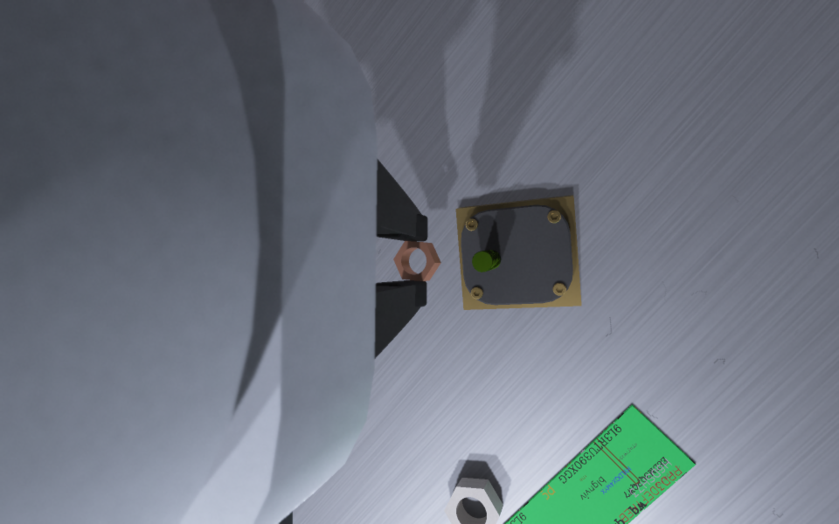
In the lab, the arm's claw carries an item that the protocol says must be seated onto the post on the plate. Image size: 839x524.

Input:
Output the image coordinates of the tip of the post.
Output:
[482, 261]

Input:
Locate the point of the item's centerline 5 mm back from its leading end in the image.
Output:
[415, 261]

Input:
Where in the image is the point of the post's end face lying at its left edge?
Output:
[471, 261]

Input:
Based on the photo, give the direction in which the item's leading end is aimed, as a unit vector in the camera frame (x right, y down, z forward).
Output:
[0.37, 0.00, 0.93]

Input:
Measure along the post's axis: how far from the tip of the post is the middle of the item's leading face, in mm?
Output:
Can't tell exactly when looking along the axis: about 8 to 26 mm. A side view would help.

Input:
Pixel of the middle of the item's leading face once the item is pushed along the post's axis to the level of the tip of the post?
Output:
[434, 259]

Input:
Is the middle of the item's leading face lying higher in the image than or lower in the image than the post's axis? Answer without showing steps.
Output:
higher

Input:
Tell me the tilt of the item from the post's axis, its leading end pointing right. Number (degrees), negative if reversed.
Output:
3

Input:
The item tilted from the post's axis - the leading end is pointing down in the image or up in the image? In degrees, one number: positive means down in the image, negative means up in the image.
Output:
3

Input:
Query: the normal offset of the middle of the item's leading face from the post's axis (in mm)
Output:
18
